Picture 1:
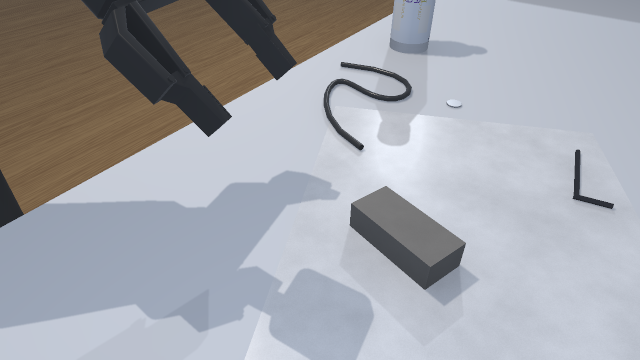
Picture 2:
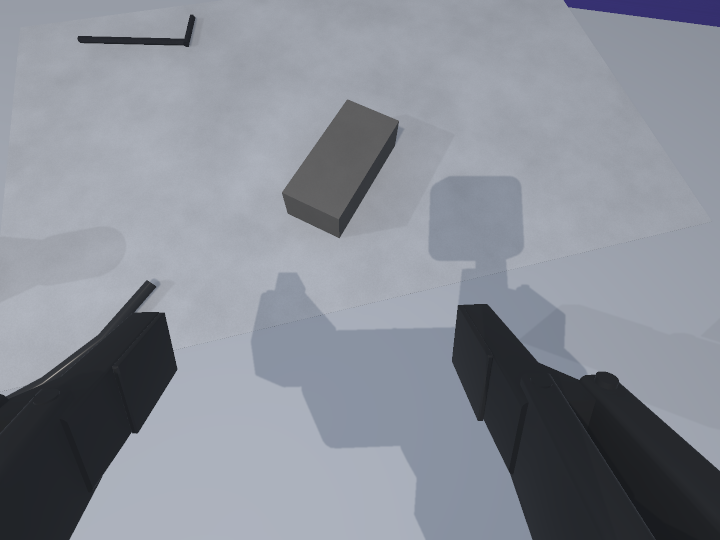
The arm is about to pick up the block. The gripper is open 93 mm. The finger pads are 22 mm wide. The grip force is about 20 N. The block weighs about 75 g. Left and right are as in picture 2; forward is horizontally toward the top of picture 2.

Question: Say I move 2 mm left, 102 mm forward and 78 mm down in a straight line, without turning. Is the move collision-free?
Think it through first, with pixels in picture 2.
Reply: Path of the gripper's tip: [315, 337] to [329, 201]
Height above the table: 99 mm to 21 mm
Nothing is in the way.
Answer: Yes.
